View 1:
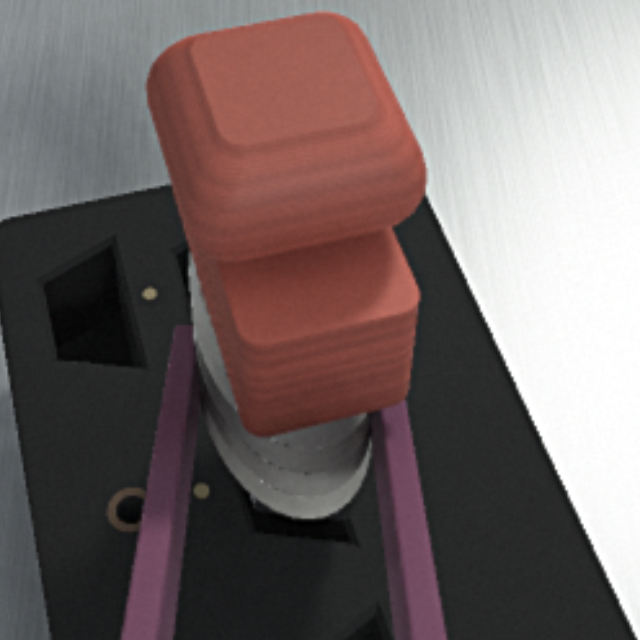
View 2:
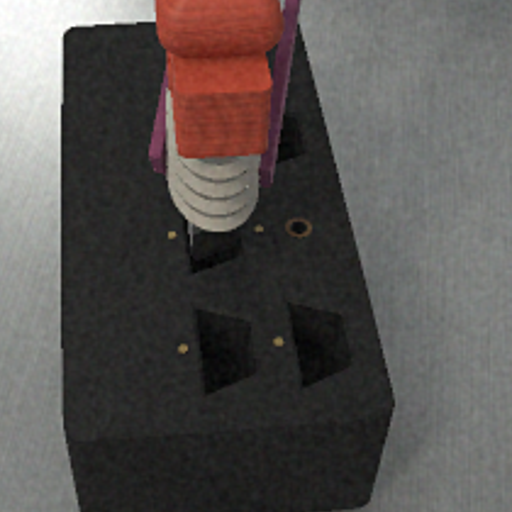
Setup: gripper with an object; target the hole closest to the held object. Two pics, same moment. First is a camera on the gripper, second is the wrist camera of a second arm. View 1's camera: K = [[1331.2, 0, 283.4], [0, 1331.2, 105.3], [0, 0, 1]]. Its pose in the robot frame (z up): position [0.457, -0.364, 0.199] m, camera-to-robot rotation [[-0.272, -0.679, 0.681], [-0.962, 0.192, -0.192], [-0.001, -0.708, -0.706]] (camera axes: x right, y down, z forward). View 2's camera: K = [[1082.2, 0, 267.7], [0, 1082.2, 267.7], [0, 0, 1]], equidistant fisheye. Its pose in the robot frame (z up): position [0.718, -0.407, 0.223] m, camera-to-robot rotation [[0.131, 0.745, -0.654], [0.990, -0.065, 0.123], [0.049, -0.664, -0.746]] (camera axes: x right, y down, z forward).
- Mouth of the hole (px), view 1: (282, 471)
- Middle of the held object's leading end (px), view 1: (282, 468)
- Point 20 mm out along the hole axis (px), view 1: (282, 387)
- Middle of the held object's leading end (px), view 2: (212, 231)
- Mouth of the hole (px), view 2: (211, 233)
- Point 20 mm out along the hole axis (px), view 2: (213, 170)
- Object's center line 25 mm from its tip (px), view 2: (213, 152)
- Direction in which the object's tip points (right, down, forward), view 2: [-0.05, 0.66, 0.75]
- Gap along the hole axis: 0.6 mm
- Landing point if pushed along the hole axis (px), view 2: (212, 233)
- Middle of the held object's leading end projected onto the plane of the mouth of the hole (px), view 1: (282, 470)
